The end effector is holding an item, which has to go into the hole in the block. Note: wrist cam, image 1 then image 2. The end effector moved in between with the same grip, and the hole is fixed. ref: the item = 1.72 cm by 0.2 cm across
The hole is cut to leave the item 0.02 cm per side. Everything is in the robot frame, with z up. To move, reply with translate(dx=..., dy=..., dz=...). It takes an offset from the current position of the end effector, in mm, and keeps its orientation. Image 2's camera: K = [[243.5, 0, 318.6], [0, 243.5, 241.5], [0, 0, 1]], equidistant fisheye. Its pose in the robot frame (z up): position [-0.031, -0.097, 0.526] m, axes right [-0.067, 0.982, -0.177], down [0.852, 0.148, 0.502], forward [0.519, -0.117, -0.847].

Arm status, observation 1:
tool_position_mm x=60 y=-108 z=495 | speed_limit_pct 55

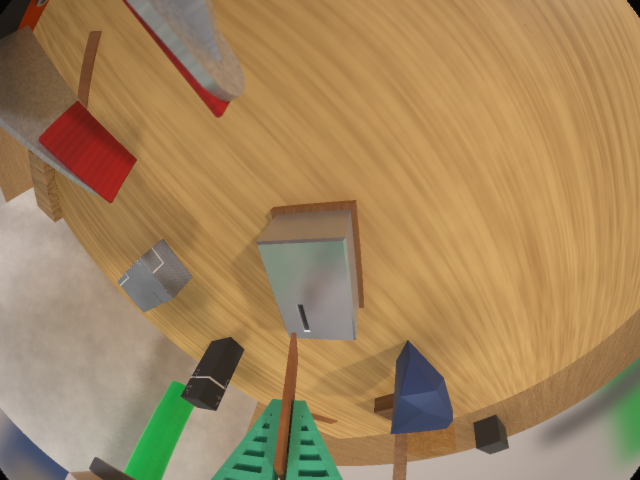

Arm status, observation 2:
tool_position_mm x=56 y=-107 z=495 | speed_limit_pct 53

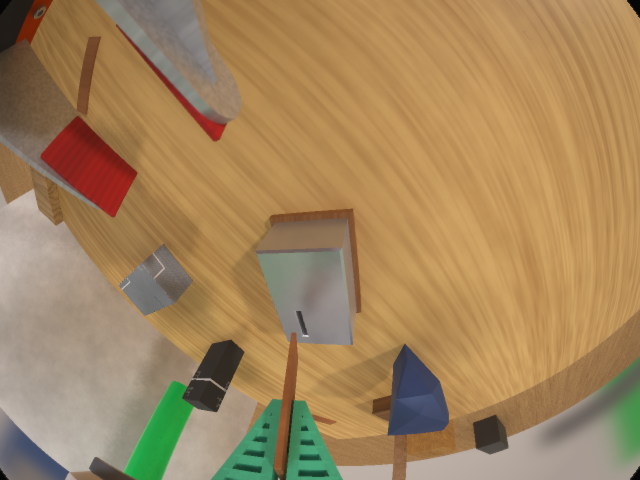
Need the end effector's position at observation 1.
x=60 y=-108 z=495
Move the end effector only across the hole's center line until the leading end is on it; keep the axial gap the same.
translate(dx=0, dy=0, dz=0)
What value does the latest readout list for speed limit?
53%
